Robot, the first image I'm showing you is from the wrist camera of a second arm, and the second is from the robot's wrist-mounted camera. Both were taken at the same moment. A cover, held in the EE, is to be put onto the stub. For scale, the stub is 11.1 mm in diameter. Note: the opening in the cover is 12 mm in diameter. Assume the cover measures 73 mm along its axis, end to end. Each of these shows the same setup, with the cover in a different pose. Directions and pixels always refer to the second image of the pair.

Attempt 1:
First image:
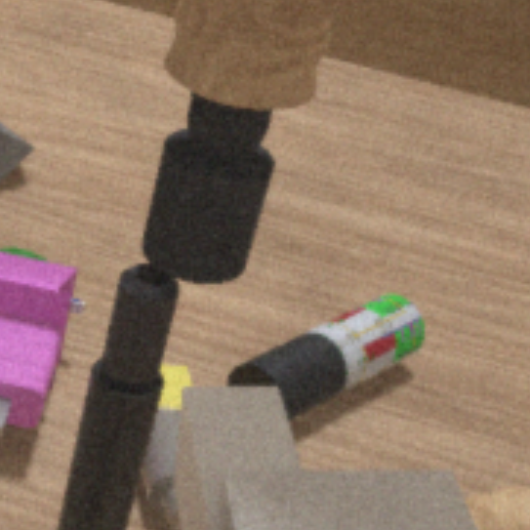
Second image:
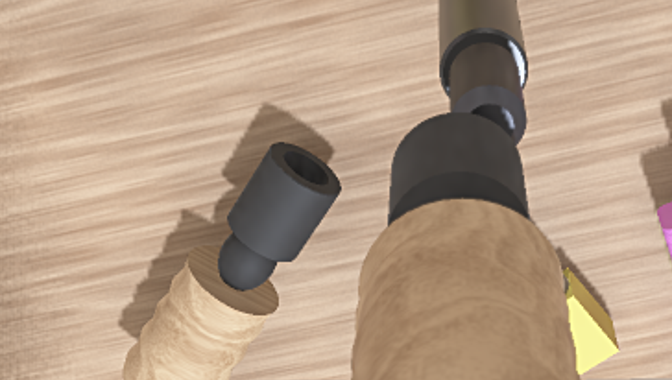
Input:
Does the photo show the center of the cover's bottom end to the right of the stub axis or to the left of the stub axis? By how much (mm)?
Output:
left, 5.1 mm
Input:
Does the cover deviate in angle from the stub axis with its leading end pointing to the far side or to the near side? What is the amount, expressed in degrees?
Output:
0 deg
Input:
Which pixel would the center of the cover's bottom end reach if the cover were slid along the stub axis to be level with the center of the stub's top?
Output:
[456, 165]

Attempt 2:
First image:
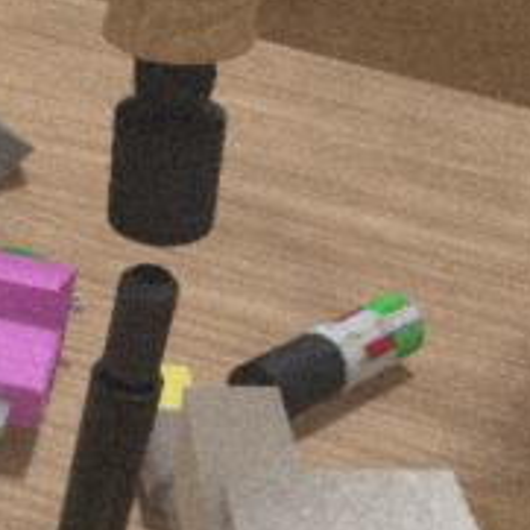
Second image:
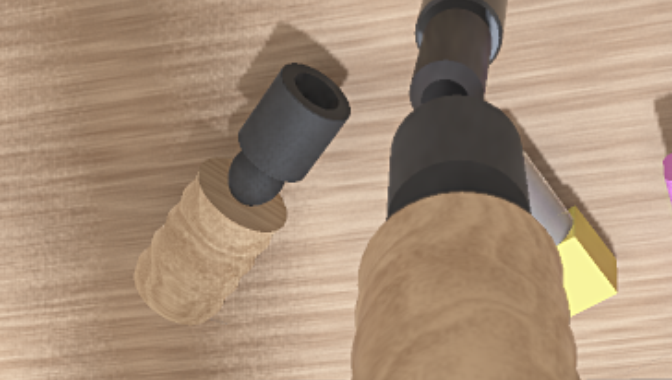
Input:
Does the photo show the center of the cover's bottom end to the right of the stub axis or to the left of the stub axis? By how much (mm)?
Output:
right, 3.0 mm
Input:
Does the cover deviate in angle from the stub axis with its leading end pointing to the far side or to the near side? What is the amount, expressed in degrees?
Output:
far side, 4 deg
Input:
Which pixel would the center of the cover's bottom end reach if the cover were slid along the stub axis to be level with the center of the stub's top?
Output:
[461, 129]

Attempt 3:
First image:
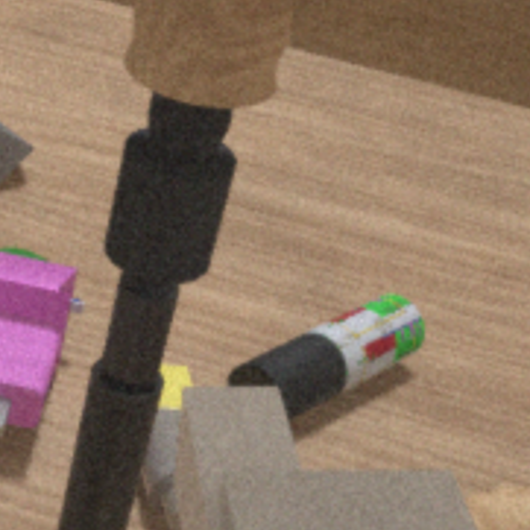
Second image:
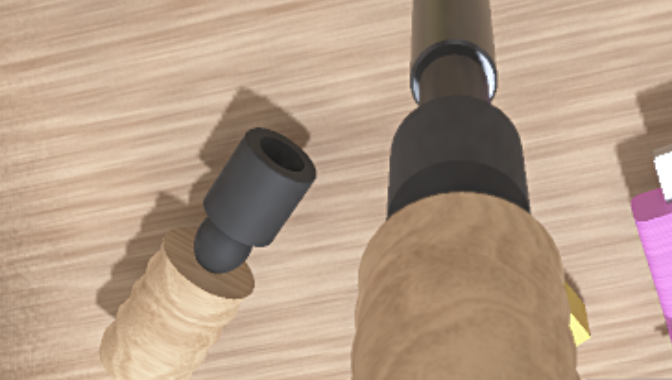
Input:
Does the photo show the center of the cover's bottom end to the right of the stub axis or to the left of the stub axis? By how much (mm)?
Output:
0.0 mm
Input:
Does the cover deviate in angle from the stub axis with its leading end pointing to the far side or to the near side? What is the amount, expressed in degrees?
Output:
0 deg
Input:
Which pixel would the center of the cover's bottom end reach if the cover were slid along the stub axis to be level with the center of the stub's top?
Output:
[455, 145]

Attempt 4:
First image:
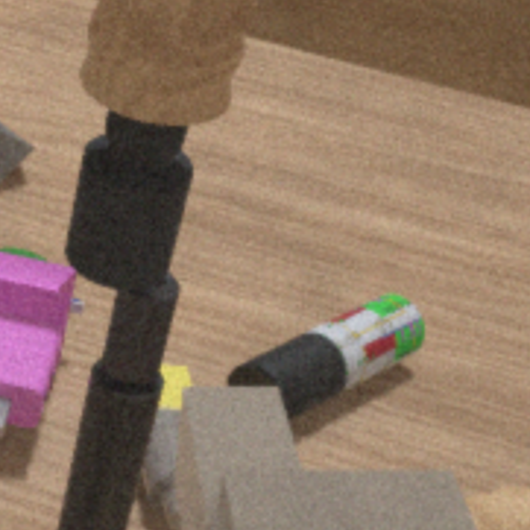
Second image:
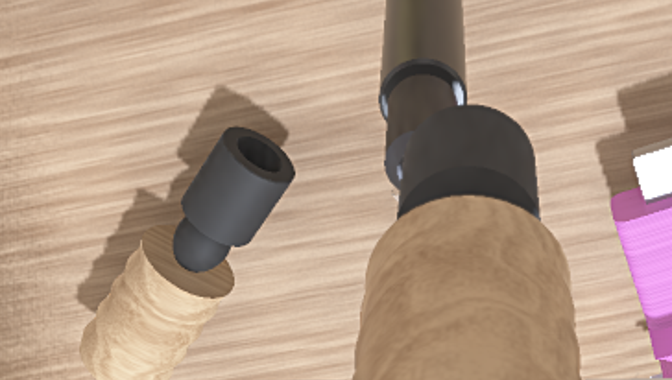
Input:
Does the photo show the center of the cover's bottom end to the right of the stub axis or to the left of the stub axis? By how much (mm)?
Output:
right, 6.8 mm
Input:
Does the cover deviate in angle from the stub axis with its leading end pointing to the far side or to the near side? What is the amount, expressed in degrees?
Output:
far side, 3 deg
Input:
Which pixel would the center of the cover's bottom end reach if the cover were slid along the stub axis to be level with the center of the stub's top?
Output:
[468, 163]
